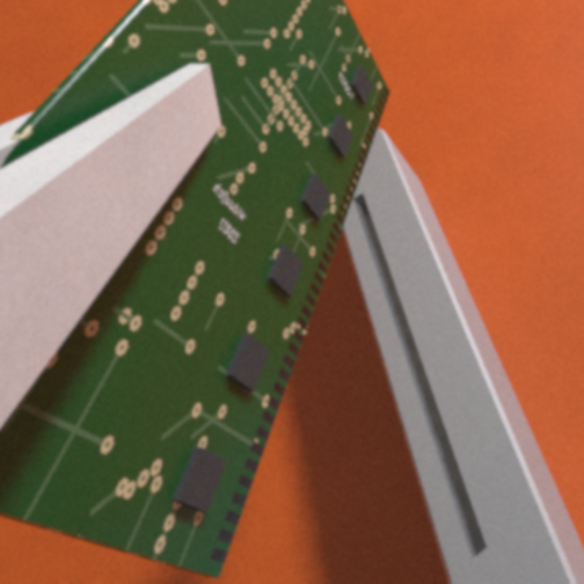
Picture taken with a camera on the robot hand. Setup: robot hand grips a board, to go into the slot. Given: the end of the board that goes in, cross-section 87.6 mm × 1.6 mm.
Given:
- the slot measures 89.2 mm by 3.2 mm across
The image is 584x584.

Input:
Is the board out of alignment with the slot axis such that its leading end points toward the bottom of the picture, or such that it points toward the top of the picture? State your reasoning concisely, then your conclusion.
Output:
Leading end at [326, 264]
50 mm back along its center line: [183, 93]
If it were straight, that would be at [158, 117]
The difference has a component of 27.9 px toward the top of the picture
At about 6.83 px/mm, that's 27.9 / 6.83 = 4.1 mm
Its back end leans asin(4.1 / 50) = 5° that way, so its leading end points toward the bottom of the picture
=> down

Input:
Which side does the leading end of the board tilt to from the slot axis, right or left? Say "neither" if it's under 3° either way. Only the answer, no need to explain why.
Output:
neither

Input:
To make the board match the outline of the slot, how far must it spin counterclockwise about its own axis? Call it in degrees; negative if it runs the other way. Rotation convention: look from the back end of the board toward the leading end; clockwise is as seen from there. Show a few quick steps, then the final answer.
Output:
Across its leading end, its midline runs from [222, 557] to [385, 99]
Matched to the slot, that would run from [384, 501] to [293, 125]
So it's rolled about 32° clockwise
=> 32

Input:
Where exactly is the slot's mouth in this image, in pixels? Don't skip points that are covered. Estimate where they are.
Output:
[405, 335]

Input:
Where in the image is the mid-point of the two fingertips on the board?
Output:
[188, 91]

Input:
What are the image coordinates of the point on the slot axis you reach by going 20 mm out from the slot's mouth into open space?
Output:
[371, 306]

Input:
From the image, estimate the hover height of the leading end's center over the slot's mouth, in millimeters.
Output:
41.8

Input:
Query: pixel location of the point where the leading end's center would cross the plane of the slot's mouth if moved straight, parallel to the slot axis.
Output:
[406, 333]
